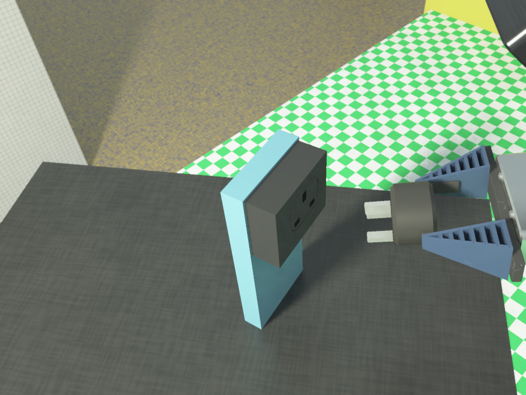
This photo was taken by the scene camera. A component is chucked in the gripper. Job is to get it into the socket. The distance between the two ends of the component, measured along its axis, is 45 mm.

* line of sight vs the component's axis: 87.3°
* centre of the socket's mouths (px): (304, 203)
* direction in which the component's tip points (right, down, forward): [-0.97, 0.07, 0.22]
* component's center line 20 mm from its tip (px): (395, 214)
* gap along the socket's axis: 43.8 mm

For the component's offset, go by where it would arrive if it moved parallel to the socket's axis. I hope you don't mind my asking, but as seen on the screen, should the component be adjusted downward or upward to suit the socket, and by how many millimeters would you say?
Downward, 8.4 mm

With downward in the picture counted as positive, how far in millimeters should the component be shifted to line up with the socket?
+8.4 mm

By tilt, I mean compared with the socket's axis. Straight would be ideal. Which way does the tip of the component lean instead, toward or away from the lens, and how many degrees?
Toward the lens, 9.8°

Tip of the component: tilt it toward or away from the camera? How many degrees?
Away, 9.8°

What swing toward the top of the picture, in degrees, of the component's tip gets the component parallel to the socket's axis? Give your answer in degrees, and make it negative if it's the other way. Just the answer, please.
+26.2

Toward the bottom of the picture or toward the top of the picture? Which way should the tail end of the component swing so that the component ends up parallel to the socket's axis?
down
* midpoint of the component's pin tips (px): (365, 216)
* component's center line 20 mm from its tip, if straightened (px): (393, 227)
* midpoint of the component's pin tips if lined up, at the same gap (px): (360, 227)
